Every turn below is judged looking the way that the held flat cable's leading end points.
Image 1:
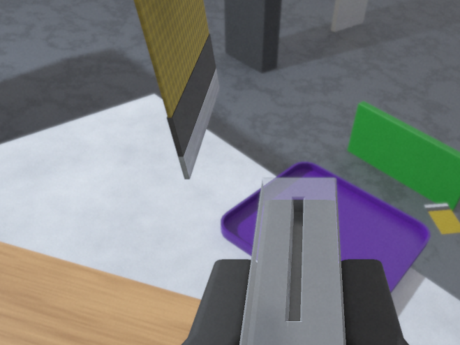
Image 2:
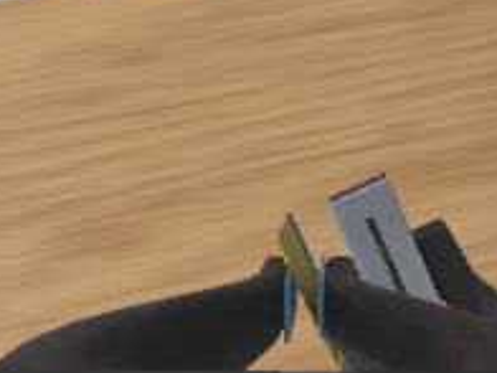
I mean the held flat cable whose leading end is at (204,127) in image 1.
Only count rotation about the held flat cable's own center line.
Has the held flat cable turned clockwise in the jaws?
no
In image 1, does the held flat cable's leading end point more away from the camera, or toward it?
away
